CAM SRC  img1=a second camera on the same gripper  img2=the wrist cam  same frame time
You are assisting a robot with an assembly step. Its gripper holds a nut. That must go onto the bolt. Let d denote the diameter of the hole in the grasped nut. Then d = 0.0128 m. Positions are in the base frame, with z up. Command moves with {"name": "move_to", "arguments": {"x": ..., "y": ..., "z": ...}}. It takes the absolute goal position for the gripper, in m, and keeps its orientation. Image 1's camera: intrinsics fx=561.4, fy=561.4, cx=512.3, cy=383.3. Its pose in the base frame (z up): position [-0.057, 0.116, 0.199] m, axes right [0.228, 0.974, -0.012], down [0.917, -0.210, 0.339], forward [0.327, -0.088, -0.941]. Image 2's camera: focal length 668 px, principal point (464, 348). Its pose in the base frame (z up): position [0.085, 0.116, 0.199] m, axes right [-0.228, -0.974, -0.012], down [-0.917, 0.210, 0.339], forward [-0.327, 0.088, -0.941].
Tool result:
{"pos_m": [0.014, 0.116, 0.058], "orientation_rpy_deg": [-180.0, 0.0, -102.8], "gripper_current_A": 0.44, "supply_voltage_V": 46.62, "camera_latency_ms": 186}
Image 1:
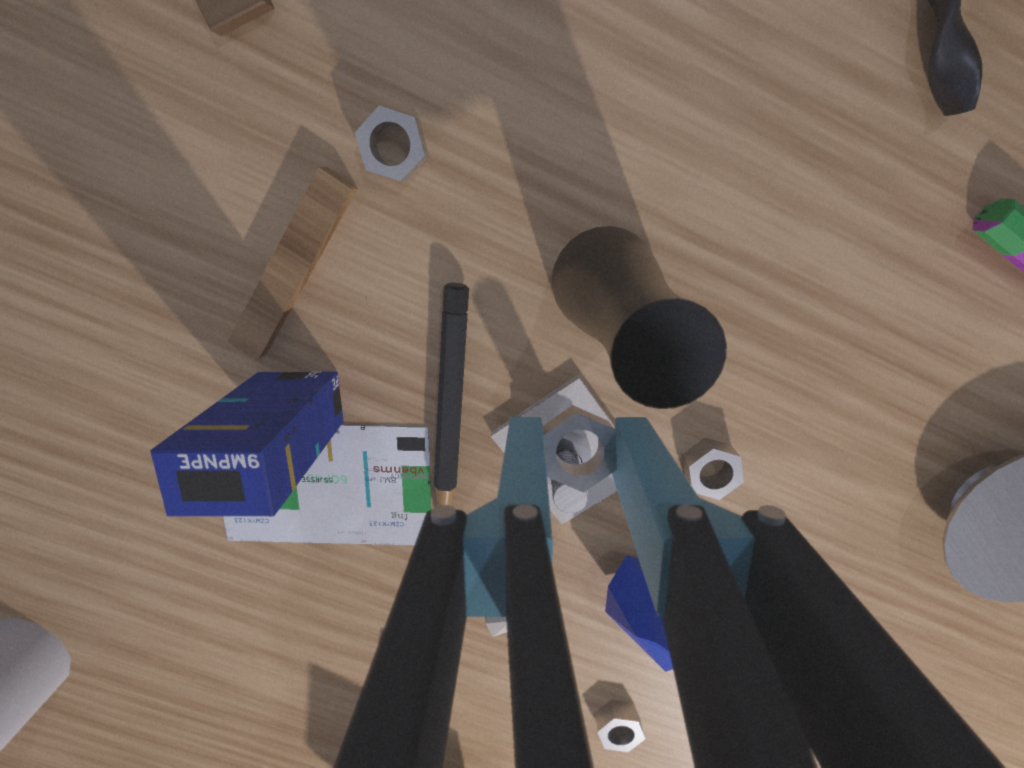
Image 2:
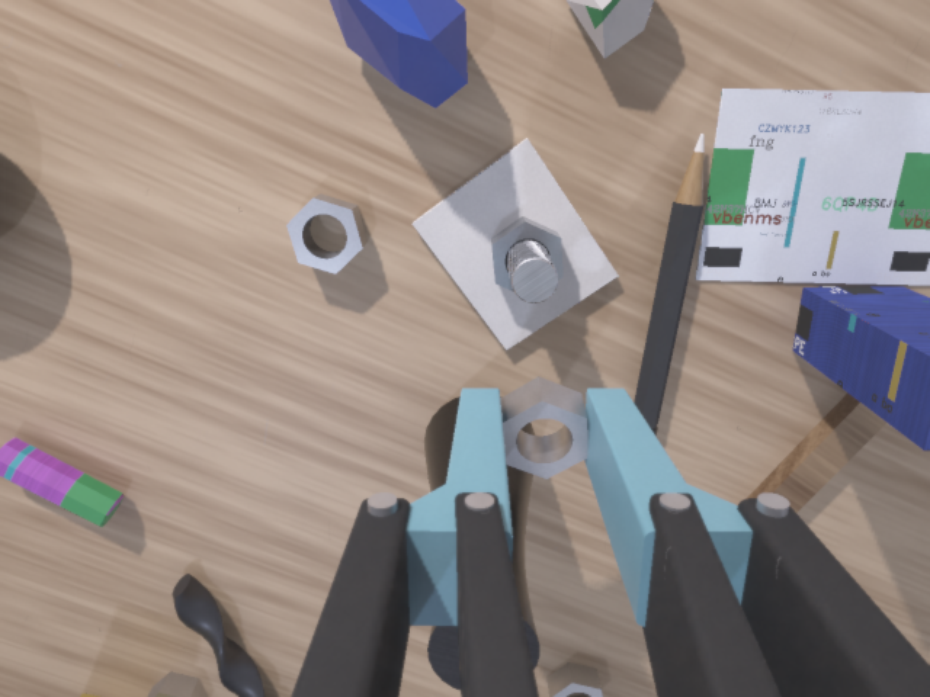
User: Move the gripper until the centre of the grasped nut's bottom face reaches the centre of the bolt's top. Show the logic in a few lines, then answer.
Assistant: Now at [0.014, 0.116, 0.058]
Move by [0.028, -0.006, -0.017]
x: 0.014 + 0.028 = 0.042
y: 0.116 - 0.006 = 0.110
z: 0.058 - 0.017 = 0.041
Answer: {"name": "move_to", "arguments": {"x": 0.042, "y": 0.110, "z": 0.041}}

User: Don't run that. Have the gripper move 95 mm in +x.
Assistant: {"name": "move_to", "arguments": {"x": 0.109, "y": 0.116, "z": 0.058}}
